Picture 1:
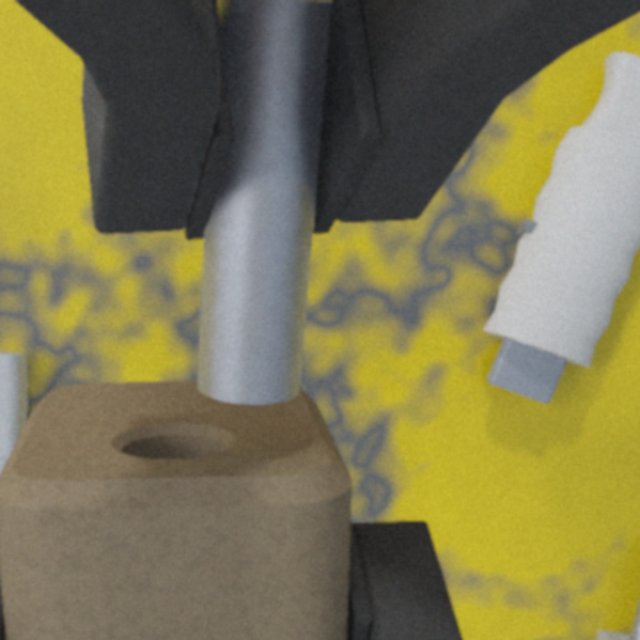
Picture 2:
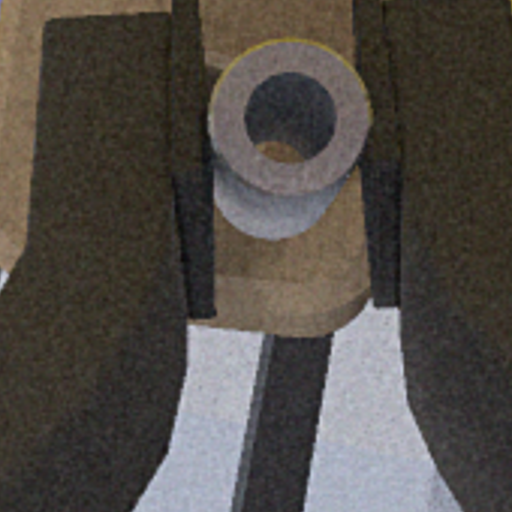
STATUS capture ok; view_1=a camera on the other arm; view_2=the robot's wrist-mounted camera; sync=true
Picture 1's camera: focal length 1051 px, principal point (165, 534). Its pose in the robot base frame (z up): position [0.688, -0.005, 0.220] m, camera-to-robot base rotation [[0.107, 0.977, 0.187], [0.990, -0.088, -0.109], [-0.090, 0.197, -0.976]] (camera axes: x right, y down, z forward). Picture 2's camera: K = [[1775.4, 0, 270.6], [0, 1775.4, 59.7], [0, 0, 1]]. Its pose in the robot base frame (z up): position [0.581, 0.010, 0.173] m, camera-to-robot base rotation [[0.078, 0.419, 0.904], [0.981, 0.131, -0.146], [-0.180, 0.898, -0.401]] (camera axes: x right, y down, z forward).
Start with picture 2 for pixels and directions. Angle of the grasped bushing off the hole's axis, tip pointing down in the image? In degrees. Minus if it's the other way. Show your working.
Tip at (272, 176)
20 mm back along its center line: (283, 139)
If it were straight, that would be at (266, 115)
The difference has a component of 24.1 px down in the image
At about 17.24 px/mm, that's 24.1 / 17.24 = 1.4 mm
Its rear end leans asin(1.4 / 20) = 4° that way, so its tip points up in the image
Final answer: -4

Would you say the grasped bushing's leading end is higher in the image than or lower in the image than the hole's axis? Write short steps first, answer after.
Tip at (272, 176), hole at (190, 124)
Gap along the axis ≈ 5.6 mm
Pushed straight in, it lands at (274, 190)
Its miss has a component of 66.2 px down in the image
Scale that way ≈ 13.81 px/mm
Offset = 66.2 / 13.81 = 4.8 mm
Final answer: lower
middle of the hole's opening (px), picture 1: (173, 440)
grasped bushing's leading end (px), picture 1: (248, 388)
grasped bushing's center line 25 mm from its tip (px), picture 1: (268, 60)
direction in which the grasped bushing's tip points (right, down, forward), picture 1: [-0.03, 0.90, 0.43]
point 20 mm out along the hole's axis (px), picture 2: (170, 57)
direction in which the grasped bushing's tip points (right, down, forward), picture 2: [-0.03, 0.17, 0.99]
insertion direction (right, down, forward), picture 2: [0.02, 0.24, 0.97]
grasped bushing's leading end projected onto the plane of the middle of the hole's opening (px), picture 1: (248, 452)

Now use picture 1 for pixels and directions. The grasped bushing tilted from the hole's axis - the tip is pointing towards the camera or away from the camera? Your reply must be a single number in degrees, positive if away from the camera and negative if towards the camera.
4

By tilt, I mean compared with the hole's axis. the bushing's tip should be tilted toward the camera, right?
yes
